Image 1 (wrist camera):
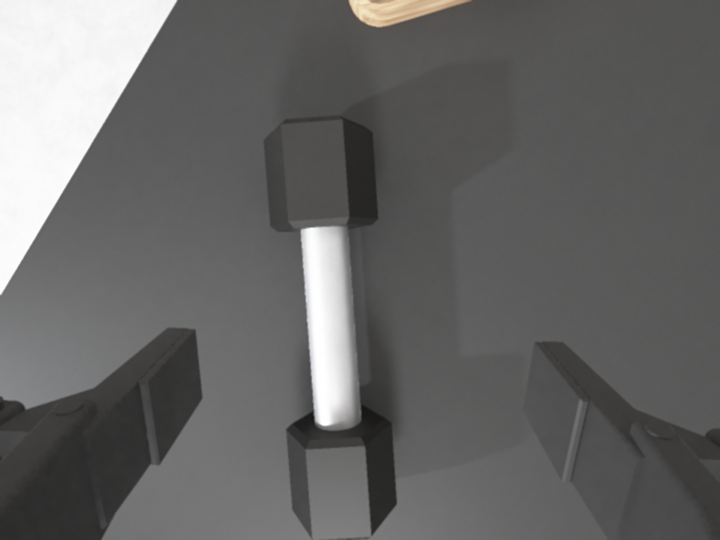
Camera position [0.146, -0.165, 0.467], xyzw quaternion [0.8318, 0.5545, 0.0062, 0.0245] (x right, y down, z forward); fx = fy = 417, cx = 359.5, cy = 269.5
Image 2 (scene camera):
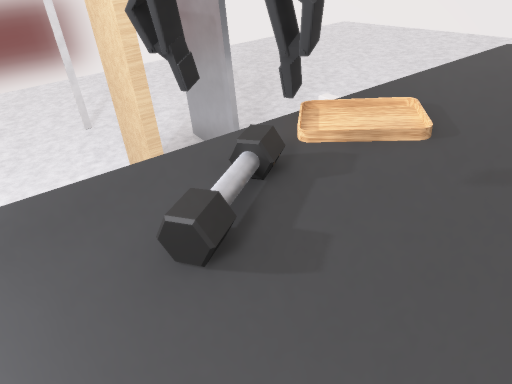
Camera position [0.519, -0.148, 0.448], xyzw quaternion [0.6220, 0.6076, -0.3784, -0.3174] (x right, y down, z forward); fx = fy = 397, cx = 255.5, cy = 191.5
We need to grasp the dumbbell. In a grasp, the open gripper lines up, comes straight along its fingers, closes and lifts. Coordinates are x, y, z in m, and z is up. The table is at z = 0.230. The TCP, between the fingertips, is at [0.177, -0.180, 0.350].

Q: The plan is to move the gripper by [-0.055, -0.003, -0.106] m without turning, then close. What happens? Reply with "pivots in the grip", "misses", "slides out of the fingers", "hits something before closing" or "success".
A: pivots in the grip

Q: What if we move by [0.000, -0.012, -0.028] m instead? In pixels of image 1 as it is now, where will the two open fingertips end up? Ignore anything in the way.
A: [202, 354] and [465, 364]

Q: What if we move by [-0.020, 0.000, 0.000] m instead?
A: [171, 298] and [500, 310]

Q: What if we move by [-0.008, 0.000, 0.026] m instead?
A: [139, 362] and [559, 378]

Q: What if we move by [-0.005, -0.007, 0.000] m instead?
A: [170, 358] and [498, 370]

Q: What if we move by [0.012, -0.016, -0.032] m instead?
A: [207, 387] and [463, 397]

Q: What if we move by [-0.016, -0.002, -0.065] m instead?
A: [240, 293] and [452, 300]

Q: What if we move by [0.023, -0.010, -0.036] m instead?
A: [238, 403] and [488, 413]

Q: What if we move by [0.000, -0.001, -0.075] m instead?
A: [262, 321] and [463, 328]
